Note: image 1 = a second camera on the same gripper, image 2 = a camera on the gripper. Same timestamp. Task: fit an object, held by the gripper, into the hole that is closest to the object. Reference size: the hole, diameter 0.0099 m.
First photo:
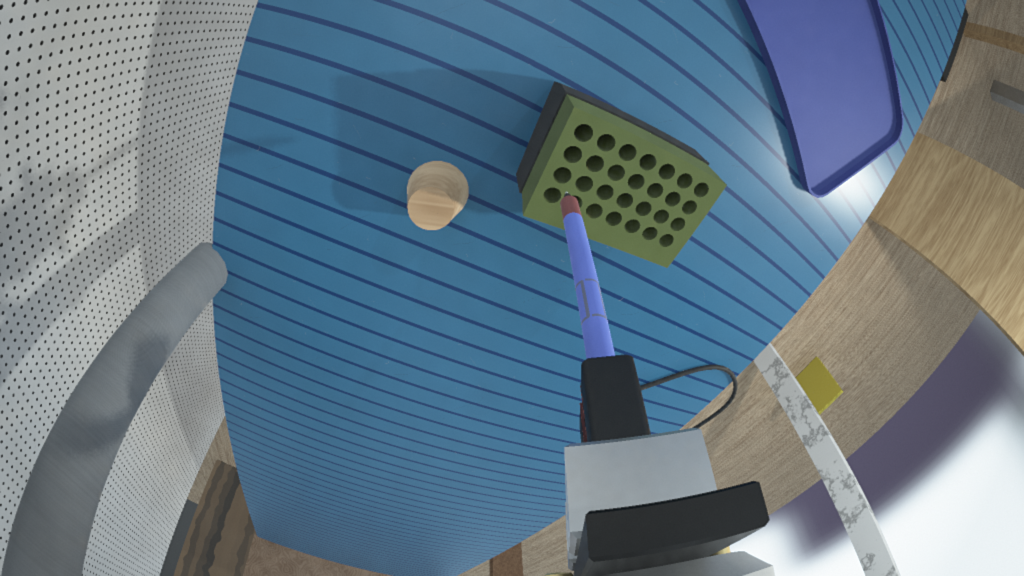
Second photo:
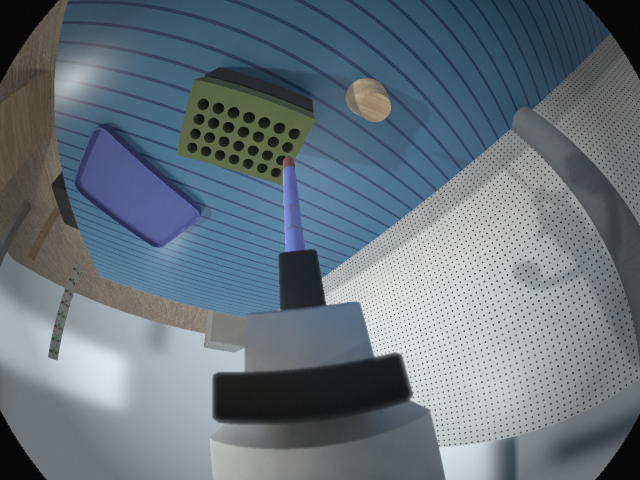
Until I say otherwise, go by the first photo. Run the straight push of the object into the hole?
Yes. It's lined up and straight, so push it straight in.
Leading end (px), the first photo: (566, 192)
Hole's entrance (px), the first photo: (562, 175)
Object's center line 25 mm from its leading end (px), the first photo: (572, 218)
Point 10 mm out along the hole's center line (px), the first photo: (564, 183)
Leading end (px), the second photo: (288, 155)
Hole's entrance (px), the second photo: (287, 147)
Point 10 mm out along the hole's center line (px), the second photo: (288, 151)
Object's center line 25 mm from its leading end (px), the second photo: (289, 170)
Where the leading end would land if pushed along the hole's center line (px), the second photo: (287, 147)
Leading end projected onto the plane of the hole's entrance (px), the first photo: (562, 176)
